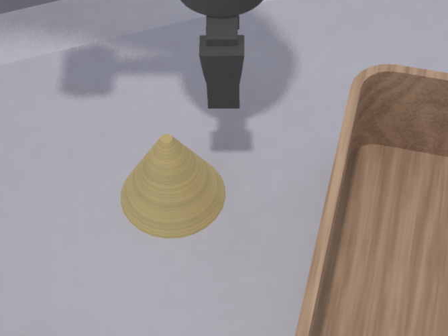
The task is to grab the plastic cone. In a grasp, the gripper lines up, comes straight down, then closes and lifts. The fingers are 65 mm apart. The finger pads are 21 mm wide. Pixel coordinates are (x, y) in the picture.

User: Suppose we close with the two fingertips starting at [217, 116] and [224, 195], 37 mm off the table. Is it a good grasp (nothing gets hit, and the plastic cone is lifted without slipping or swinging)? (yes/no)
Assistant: no
